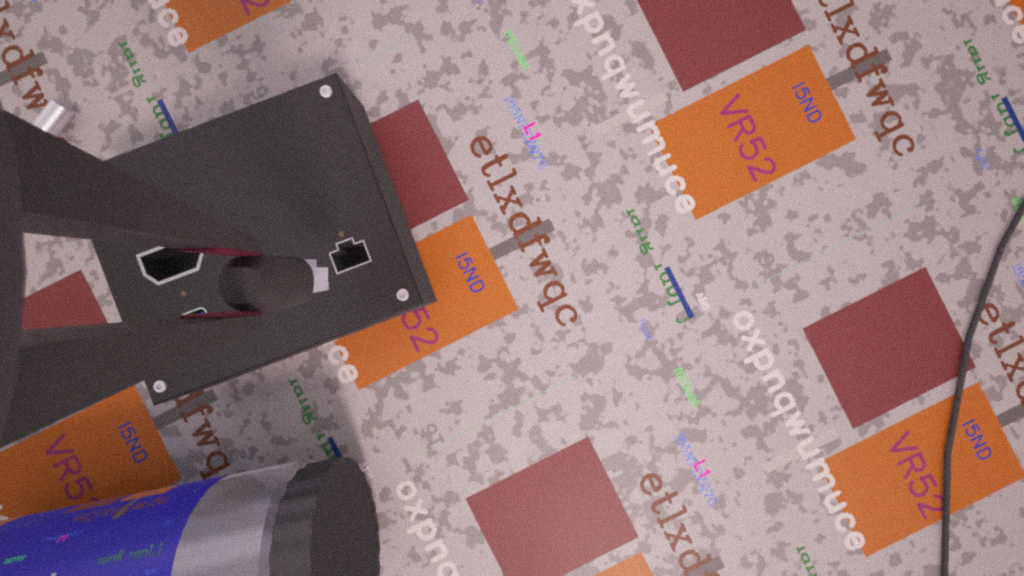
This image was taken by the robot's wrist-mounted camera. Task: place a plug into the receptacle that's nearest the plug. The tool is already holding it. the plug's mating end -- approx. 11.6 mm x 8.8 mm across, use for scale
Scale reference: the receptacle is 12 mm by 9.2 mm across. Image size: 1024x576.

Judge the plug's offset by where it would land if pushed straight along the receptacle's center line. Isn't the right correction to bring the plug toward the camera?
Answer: Yes
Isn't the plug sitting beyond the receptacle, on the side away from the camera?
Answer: Yes
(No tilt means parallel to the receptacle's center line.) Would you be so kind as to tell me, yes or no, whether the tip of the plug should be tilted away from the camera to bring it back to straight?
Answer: No
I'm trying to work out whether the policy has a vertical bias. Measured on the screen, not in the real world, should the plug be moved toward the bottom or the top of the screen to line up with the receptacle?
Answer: Top
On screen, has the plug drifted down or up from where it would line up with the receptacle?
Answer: Down
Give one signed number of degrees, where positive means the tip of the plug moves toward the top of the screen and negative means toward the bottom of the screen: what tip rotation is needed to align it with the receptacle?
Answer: -3.2
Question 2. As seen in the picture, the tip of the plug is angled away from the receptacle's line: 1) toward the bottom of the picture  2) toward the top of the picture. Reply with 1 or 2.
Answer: 2
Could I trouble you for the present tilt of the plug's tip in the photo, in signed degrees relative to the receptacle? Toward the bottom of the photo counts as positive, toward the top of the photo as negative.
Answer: -3.2°
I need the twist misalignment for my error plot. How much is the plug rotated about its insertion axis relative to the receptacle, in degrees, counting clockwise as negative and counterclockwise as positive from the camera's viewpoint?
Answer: -20.7°
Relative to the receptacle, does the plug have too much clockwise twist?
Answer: Yes.
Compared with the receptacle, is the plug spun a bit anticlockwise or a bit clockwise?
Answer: clockwise
